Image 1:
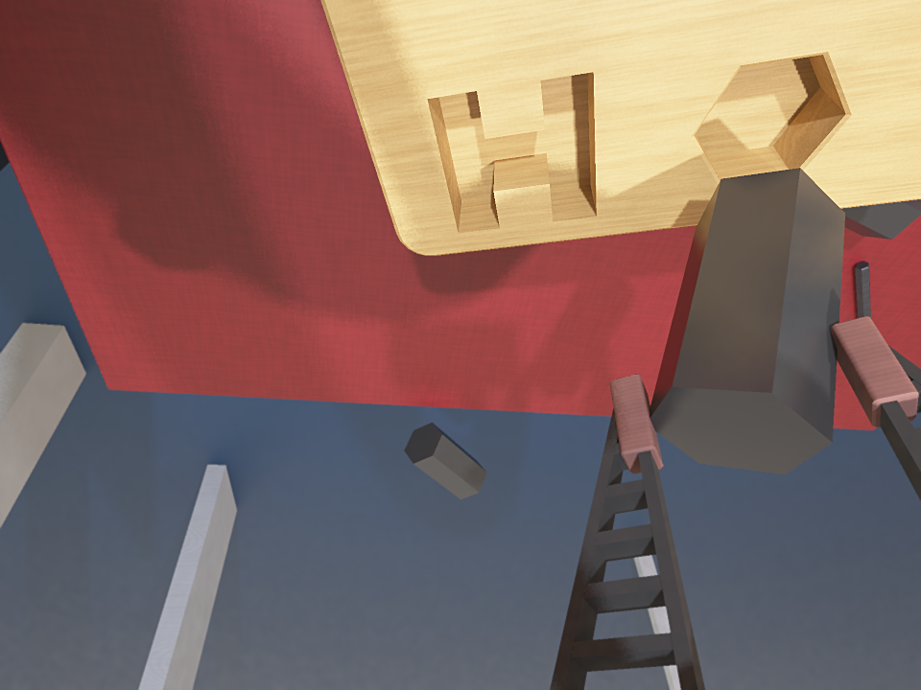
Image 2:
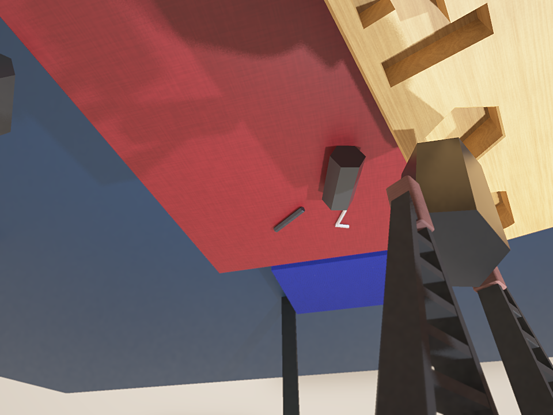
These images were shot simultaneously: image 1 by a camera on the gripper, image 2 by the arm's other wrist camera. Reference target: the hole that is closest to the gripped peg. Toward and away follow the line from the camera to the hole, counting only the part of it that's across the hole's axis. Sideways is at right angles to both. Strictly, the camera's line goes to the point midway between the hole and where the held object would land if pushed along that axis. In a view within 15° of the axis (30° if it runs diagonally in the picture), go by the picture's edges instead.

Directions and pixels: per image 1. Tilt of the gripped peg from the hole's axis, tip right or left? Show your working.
Tip at x=765, y=220
50 mm back along its center line: x=742, y=360
If it were straight, that would be at x=836, y=349
The difference has a component of 86.2 px left
At about 4.84 px/mm, that's 86.2 / 4.84 = 17.8 mm
Its back end leans asin(17.8 / 50) = 21° that way, so its tip points right
Final answer: Right
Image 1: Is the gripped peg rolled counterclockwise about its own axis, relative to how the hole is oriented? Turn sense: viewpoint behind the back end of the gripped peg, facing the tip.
Yes
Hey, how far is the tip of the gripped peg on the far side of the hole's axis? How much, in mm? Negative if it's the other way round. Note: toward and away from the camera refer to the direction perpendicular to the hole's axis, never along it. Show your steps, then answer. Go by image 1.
Image 1: tip at x=765, y=220, hole at x=769, y=126
Image 2: tip at x=439, y=169, hole at x=464, y=137
Let g be the gap along the axis, d the offset away from image 1's camera, and s the offset to the right in image 1
s ≈ -12.7 mm
In image 1 it looks 21.1 mm out along the axis: 0.56 g + 0.83 d + 0.05 s = 21.1
In image 2 it looks -16.9 mm across the axis (right is positive): -0.9 d + 0.44 s = -16.9
Solving: g = 20.2 mm, d = 12.6 mm
Final answer: 12.6
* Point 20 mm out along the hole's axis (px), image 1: x=793, y=161
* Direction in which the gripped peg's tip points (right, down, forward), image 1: [0.37, -0.78, 0.51]
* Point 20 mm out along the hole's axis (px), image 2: x=477, y=160
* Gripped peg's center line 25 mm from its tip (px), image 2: x=441, y=192
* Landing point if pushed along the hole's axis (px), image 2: x=429, y=146
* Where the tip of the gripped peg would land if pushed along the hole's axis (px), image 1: x=744, y=183
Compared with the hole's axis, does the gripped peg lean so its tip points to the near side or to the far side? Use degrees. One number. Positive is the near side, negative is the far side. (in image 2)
-21
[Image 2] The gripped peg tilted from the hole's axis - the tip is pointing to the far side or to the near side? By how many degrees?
21 deg to the far side
